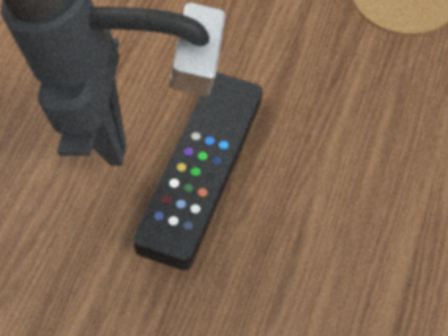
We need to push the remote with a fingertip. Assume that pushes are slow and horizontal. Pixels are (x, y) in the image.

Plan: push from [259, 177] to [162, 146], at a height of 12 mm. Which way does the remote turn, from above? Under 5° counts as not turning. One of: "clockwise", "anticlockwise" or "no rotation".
anticlockwise
